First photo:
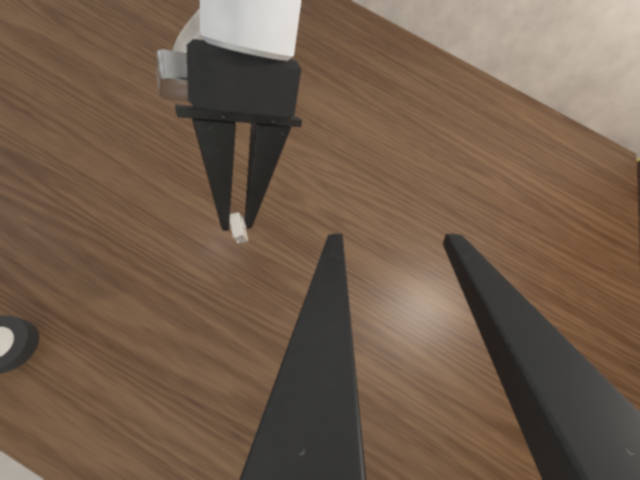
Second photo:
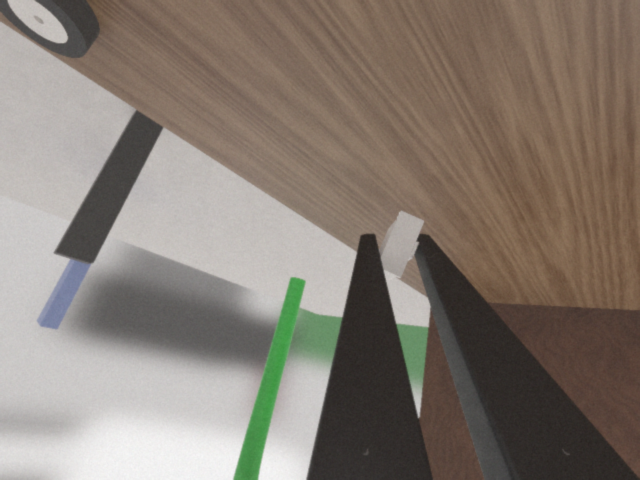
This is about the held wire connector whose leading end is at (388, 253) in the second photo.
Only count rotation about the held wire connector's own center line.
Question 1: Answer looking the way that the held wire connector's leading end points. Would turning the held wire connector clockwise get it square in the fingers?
no

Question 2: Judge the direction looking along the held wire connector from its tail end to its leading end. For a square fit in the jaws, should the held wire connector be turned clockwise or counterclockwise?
counterclockwise

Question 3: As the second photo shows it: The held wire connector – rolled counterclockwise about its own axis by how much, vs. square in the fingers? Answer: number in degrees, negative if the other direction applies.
-25.4
